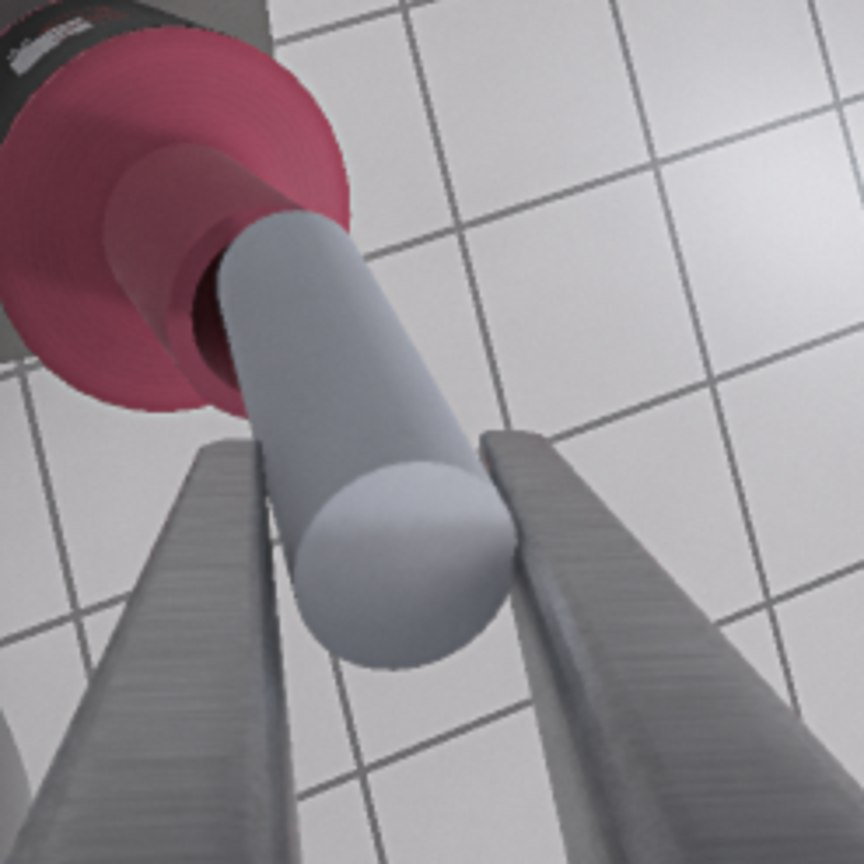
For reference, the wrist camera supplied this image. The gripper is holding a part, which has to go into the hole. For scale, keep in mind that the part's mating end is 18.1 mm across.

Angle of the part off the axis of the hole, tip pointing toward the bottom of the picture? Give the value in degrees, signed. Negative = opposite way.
-16
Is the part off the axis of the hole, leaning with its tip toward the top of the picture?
yes
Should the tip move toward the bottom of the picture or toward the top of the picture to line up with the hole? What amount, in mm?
6.0 mm down
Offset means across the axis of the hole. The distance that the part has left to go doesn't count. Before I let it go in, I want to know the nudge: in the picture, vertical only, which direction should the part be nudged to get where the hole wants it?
Down
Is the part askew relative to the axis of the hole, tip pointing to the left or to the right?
right
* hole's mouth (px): [268, 312]
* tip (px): [290, 279]
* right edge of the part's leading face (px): [362, 278]
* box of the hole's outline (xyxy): [191, 230, 344, 395]
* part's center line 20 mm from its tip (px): [334, 387]
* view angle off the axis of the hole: 21 degrees
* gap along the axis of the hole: 9.5 mm
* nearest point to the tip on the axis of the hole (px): [291, 335]
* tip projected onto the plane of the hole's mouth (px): [267, 259]
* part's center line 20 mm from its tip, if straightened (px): [348, 330]
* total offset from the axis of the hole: 6.0 mm
